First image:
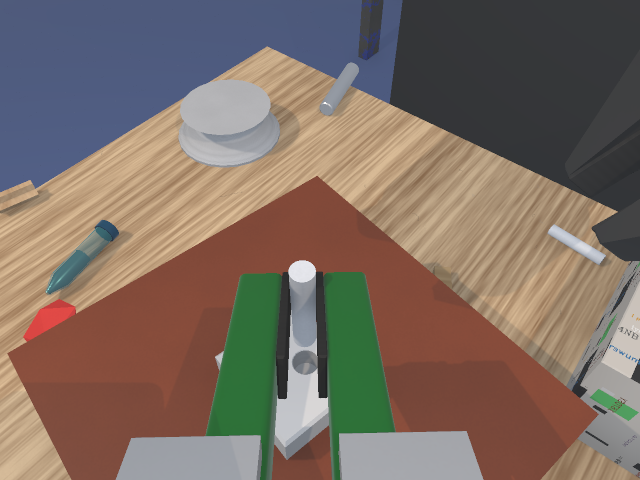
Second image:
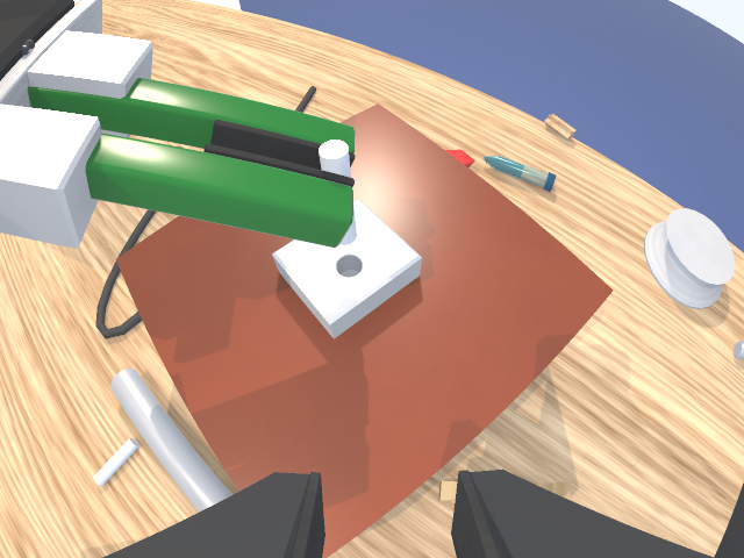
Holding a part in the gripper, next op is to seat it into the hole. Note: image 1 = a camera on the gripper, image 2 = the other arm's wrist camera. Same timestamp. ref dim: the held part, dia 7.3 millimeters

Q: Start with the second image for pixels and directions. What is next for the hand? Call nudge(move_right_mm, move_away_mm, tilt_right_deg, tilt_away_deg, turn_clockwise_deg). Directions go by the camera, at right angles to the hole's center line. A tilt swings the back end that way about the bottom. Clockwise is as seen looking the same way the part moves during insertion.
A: nudge(0.1, -0.1, 0, 0, 0)
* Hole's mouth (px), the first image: (305, 361)
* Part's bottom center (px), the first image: (304, 336)
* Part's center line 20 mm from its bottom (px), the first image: (303, 303)
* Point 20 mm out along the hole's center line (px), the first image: (304, 332)
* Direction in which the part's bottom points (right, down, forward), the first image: [0.00, 0.63, 0.77]
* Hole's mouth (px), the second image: (349, 265)
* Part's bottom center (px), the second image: (344, 235)
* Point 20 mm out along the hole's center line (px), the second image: (344, 230)
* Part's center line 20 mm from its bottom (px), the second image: (339, 192)
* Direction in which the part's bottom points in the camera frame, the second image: [0.03, 0.51, 0.86]
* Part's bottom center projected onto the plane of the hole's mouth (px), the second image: (349, 265)
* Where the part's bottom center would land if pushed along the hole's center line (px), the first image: (305, 362)
